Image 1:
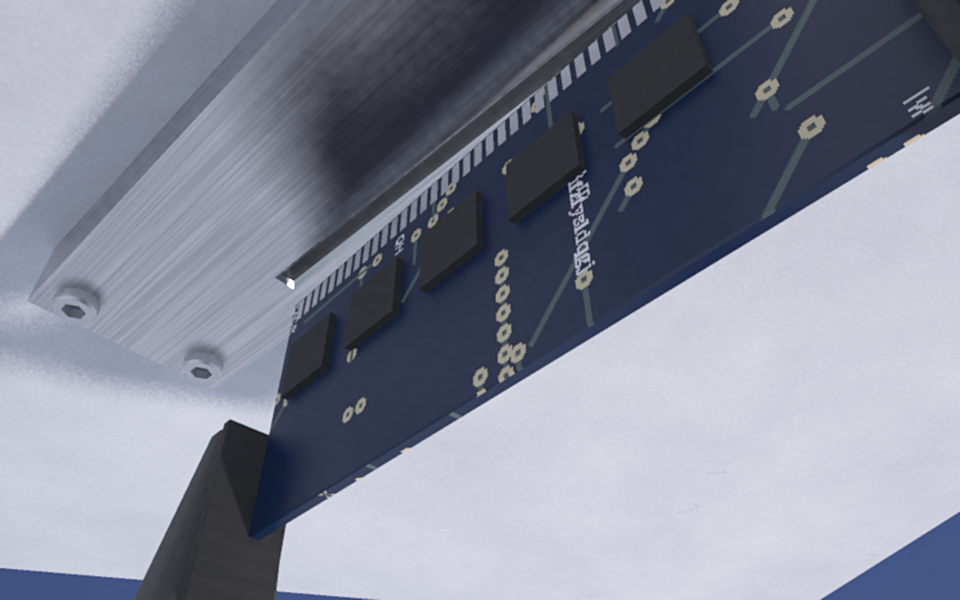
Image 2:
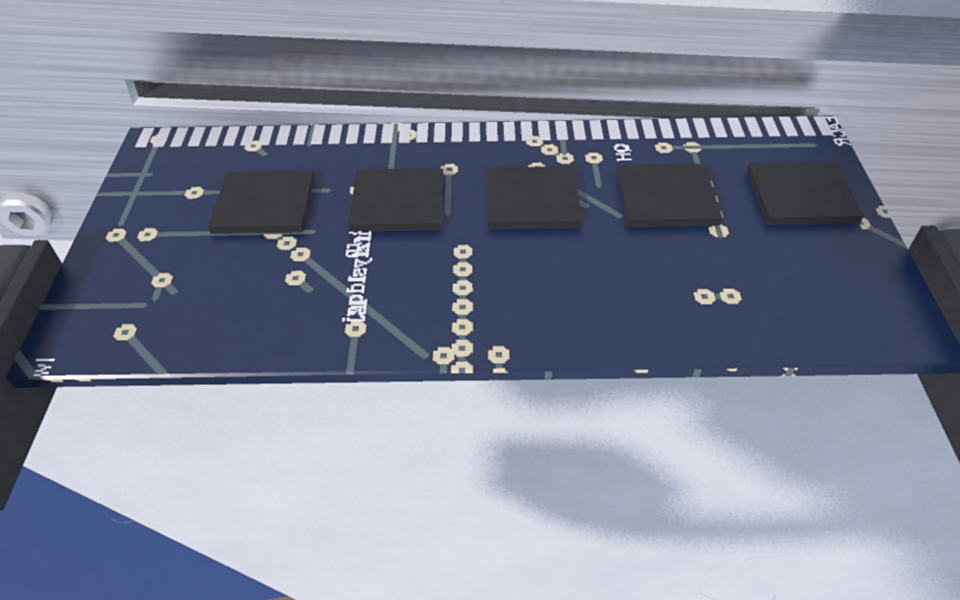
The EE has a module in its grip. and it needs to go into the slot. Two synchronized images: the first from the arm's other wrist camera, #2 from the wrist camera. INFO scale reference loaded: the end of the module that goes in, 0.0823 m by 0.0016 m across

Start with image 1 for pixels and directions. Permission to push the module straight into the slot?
No. Turn the module 4 deg clockwise, as seen from its rear end. Then guide it straight in.
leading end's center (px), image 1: [489, 140]
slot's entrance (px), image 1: [487, 122]
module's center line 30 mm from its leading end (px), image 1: [494, 335]
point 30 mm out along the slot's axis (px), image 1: [492, 305]
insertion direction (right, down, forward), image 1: [-0.01, -0.75, 0.66]
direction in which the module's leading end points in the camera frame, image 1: [-0.01, -0.75, 0.66]
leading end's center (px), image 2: [481, 126]
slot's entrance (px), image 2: [483, 106]
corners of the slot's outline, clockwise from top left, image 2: [143, 85], [811, 111], [804, 126], [148, 101]
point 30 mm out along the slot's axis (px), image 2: [486, 289]
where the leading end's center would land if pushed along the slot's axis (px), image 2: [481, 106]
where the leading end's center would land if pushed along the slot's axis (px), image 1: [489, 121]
